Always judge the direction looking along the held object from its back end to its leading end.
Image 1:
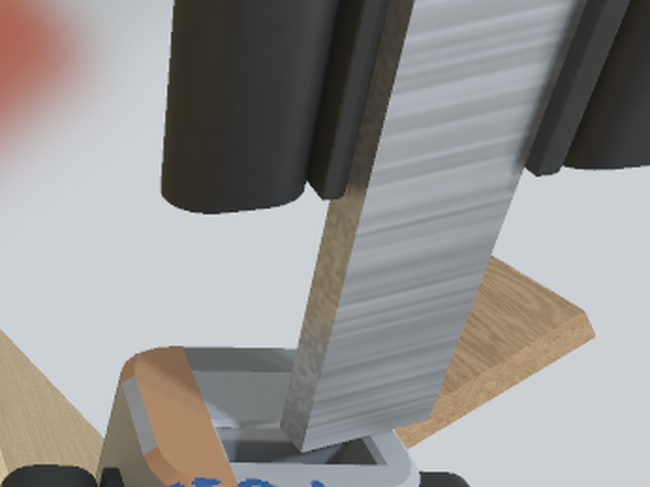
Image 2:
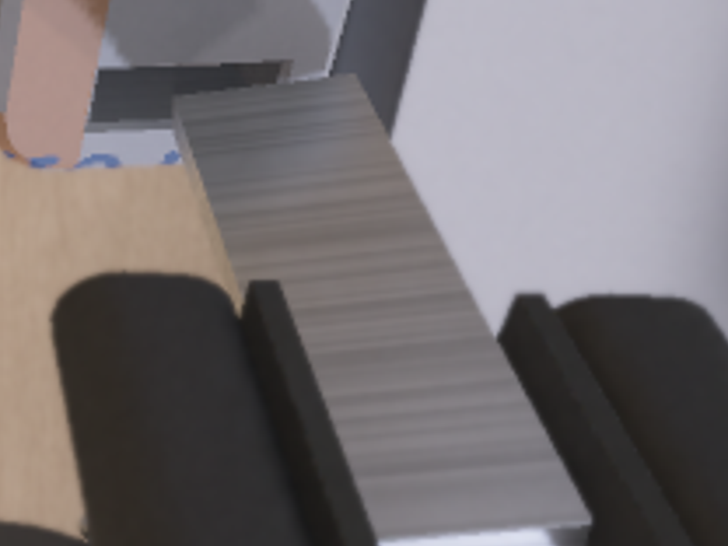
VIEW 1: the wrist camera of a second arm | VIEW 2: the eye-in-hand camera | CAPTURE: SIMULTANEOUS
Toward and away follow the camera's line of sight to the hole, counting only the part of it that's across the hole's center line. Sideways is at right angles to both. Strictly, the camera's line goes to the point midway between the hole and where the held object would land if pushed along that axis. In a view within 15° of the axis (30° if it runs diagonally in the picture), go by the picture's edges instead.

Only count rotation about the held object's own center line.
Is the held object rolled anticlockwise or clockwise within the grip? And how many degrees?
anticlockwise, 12 degrees
